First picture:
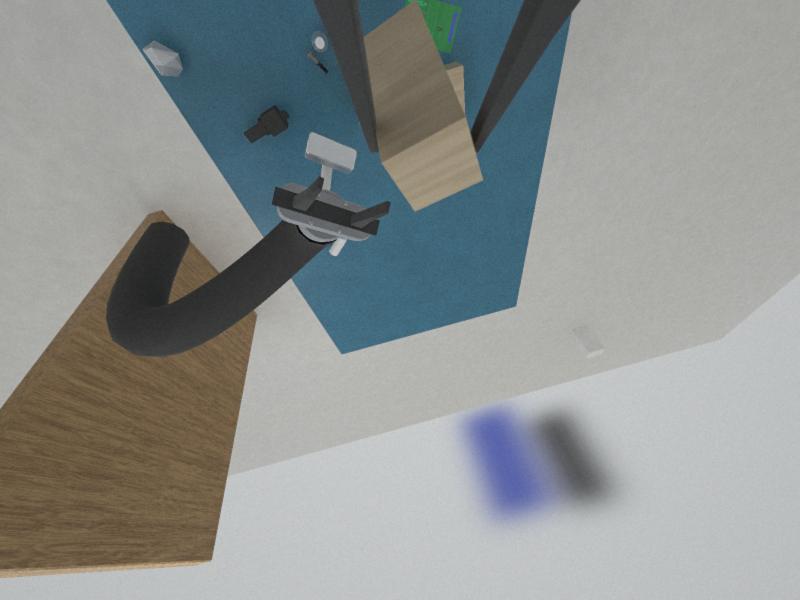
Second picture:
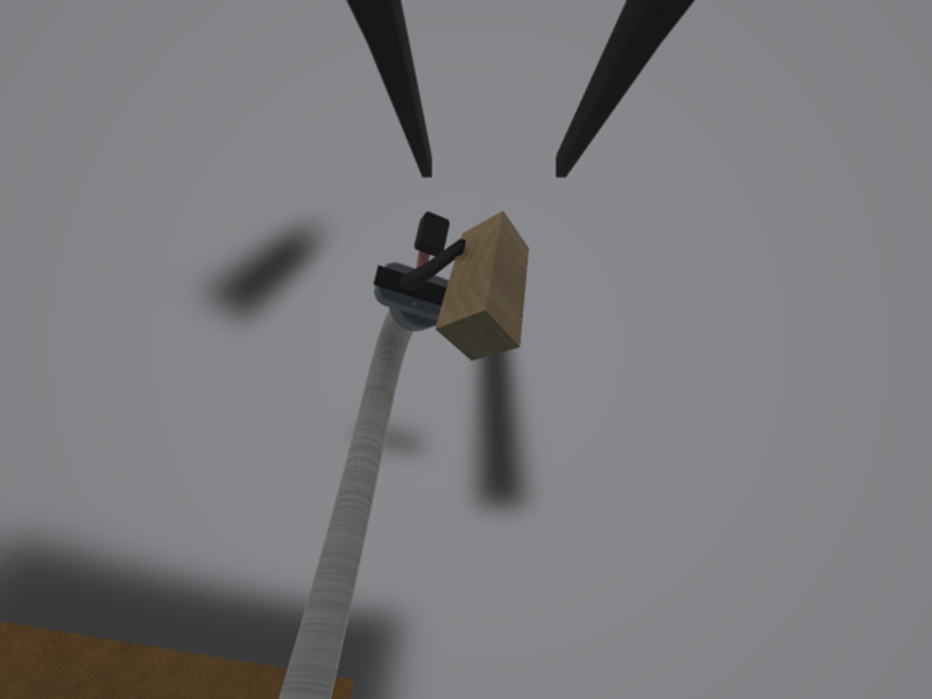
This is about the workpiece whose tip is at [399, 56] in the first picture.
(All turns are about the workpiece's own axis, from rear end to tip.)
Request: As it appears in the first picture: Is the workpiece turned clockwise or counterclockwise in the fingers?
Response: Counterclockwise
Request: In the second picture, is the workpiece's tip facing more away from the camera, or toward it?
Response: Toward
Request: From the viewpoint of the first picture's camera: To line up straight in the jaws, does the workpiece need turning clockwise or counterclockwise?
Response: Clockwise
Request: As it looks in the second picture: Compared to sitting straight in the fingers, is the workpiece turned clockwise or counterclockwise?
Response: Clockwise
